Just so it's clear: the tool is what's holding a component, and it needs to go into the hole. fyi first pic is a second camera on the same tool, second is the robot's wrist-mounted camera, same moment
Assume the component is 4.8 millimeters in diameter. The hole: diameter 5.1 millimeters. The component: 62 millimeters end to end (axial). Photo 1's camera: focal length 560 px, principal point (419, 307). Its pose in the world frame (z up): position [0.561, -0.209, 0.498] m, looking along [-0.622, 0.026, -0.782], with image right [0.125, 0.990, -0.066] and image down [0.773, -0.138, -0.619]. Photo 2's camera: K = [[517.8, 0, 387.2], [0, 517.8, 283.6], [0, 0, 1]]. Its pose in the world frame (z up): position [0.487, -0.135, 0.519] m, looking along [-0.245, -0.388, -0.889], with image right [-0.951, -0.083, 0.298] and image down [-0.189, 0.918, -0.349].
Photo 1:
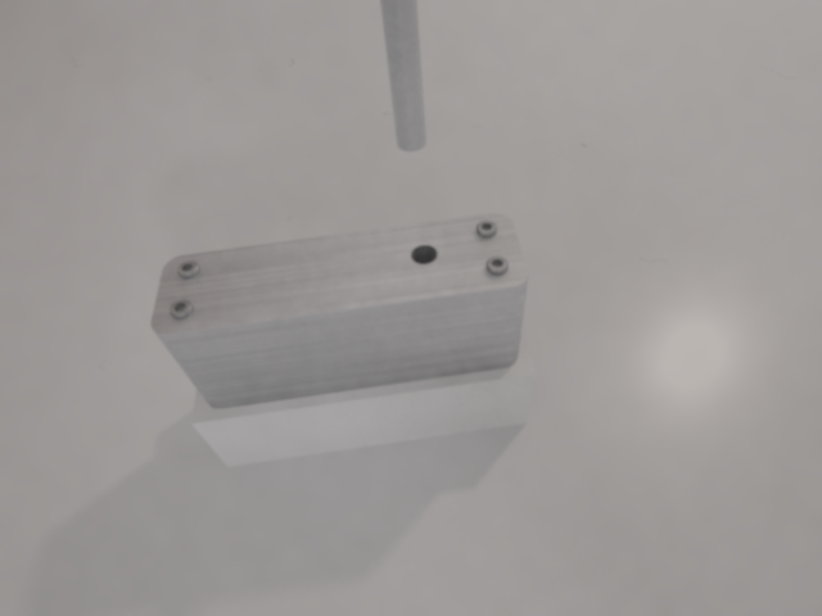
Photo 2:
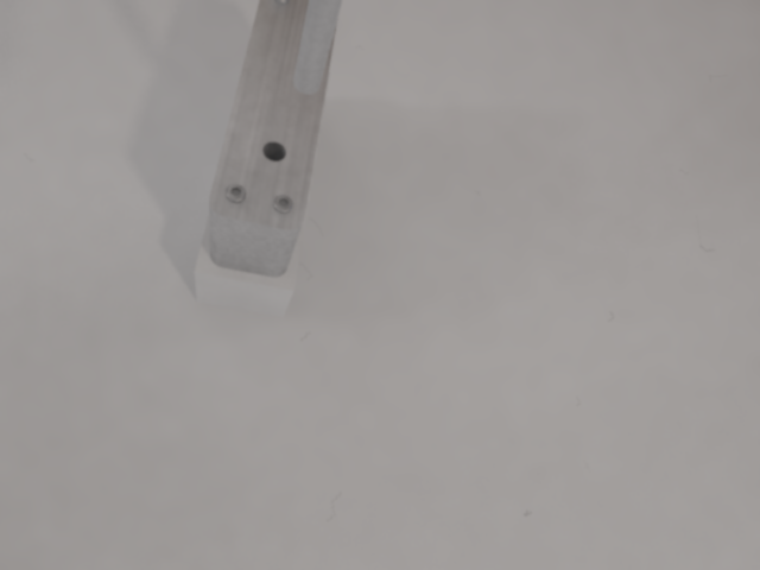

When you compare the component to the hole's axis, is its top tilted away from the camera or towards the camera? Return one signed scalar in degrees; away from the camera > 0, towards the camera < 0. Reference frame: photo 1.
0
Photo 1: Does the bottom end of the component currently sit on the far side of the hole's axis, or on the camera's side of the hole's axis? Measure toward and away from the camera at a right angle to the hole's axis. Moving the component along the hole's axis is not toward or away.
Far side
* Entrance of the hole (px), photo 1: (424, 254)
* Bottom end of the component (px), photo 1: (411, 142)
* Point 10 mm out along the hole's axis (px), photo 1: (420, 214)
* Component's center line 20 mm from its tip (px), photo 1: (400, 15)
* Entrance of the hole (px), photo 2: (274, 151)
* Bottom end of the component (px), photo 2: (306, 83)
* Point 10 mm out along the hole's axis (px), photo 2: (279, 122)
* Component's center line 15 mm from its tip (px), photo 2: (321, 16)
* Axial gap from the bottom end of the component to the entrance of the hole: 22.6 mm
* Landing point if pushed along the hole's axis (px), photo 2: (290, 154)
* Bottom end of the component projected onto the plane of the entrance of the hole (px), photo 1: (420, 242)
